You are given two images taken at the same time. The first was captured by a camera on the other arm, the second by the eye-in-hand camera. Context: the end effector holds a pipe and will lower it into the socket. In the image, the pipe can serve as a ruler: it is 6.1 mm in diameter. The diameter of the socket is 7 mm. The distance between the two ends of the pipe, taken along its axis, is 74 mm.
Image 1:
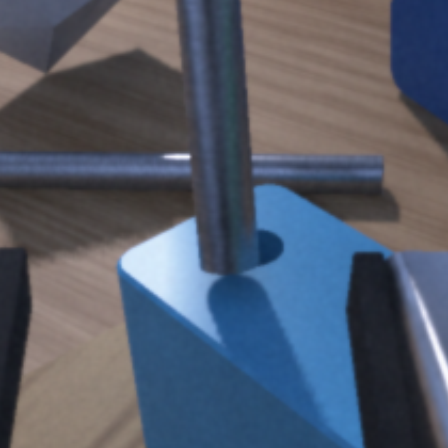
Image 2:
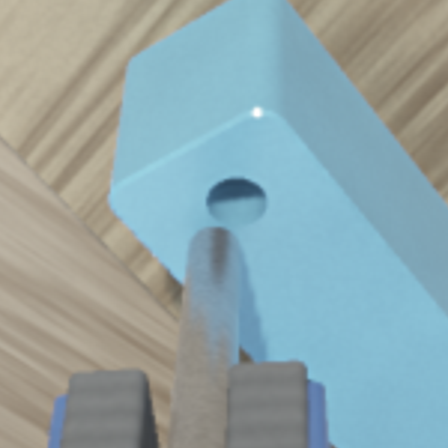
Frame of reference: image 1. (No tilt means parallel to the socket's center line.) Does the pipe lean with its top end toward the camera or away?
away
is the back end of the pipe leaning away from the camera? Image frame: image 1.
yes
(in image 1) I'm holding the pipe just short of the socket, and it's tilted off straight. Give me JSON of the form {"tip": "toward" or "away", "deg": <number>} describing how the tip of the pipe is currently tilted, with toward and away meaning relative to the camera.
{"tip": "toward", "deg": 17.5}
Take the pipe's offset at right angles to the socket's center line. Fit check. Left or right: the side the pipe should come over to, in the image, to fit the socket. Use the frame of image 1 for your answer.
Right
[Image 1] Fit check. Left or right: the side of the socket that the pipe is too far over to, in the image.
Left
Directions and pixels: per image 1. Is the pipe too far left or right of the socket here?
left
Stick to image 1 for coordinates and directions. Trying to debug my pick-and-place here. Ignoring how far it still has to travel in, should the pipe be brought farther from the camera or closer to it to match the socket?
Farther
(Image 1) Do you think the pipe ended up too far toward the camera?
Yes
